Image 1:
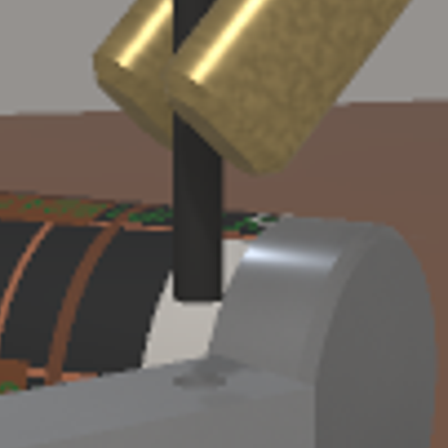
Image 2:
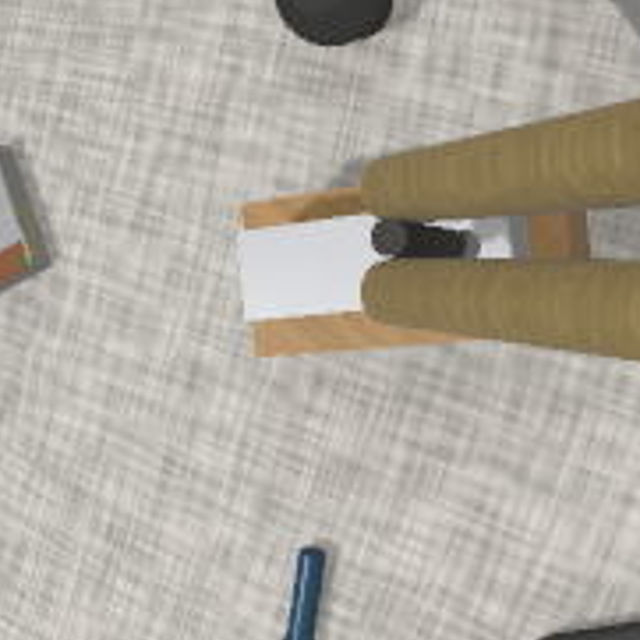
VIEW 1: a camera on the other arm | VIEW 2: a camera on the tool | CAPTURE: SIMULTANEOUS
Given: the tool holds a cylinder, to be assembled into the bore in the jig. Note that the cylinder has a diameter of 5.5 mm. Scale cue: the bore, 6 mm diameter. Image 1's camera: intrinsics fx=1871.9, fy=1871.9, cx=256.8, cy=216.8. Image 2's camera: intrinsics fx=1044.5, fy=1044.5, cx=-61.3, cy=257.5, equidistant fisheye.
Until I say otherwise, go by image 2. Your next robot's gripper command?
It's lined up and straight, so slide it straight in.
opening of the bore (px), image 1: [199, 381]
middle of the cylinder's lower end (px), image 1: [197, 298]
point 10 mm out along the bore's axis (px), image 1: [199, 291]
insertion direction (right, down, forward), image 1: [-0.01, 0.98, 0.18]
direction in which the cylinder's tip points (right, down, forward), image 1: [0.00, 0.98, 0.18]
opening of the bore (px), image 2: [464, 246]
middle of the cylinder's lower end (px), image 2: [451, 245]
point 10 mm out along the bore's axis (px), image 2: [451, 245]
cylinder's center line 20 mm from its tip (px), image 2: [419, 241]
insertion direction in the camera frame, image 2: [0.68, 0.02, 0.74]
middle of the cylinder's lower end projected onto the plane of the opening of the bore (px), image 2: [463, 246]
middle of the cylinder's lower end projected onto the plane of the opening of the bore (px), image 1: [197, 381]
